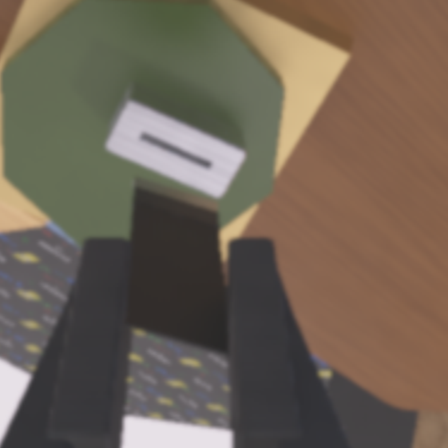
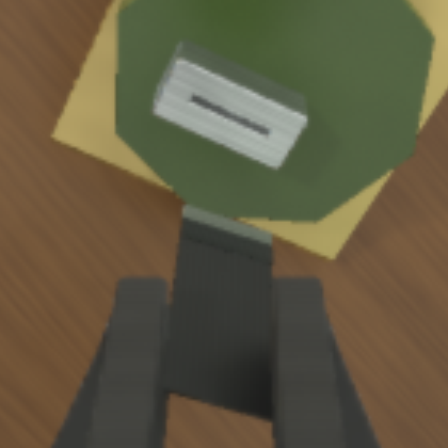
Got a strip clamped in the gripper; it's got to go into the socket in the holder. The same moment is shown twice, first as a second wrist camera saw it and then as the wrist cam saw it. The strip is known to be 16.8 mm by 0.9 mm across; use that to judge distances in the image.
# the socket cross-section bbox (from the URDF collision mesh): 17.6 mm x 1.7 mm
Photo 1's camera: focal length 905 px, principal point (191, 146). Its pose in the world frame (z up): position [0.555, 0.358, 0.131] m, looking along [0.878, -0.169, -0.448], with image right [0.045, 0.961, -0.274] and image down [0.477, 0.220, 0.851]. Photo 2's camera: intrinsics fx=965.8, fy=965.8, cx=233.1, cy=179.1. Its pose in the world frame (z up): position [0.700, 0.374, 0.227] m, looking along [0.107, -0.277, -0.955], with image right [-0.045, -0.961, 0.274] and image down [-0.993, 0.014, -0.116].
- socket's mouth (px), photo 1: (176, 151)
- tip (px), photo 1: (175, 190)
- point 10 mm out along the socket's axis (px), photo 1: (176, 171)
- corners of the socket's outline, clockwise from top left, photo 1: (142, 132), (213, 163), (209, 169), (139, 138)
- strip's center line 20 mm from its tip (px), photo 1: (176, 245)
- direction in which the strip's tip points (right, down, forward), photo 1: [-0.03, -0.42, 0.91]
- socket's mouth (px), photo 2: (230, 116)
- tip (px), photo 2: (227, 220)
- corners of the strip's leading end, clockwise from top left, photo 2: (184, 204), (272, 232), (270, 236), (182, 208)
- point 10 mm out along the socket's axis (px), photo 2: (229, 138)
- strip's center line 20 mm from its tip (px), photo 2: (224, 287)
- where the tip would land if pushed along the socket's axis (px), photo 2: (230, 144)
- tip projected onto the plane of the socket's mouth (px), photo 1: (176, 125)

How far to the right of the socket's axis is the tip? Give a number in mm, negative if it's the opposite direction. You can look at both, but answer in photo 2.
0.3

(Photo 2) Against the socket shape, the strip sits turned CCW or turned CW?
CCW

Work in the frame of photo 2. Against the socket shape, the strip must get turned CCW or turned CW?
CW

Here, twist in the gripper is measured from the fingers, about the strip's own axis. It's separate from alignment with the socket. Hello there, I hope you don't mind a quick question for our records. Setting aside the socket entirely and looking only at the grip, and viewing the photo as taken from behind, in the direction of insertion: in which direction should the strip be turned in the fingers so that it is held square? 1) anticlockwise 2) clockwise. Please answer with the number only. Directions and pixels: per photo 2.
1

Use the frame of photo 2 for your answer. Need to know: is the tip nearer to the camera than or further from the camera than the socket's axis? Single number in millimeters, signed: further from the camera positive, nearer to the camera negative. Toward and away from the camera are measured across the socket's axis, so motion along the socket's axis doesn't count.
6.4

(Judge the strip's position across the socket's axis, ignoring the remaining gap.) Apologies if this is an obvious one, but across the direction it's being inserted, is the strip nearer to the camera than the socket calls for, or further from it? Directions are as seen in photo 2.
further

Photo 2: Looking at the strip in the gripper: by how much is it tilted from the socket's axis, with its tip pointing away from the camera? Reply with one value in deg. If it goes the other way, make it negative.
-1.4

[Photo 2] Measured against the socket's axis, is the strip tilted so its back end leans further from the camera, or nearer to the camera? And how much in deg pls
1.4° further
